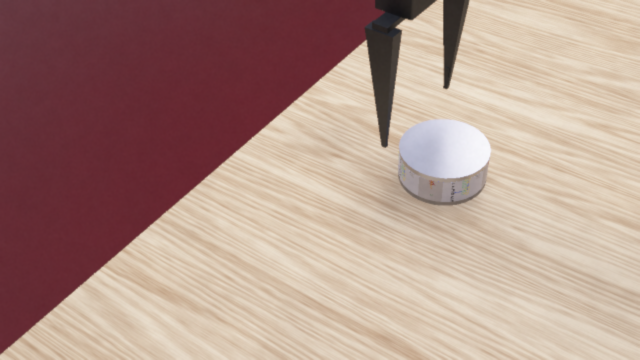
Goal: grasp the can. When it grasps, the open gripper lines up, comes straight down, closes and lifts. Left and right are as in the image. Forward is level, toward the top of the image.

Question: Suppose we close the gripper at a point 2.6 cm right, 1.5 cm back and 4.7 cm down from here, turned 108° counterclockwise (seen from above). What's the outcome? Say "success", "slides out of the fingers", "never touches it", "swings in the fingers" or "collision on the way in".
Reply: success
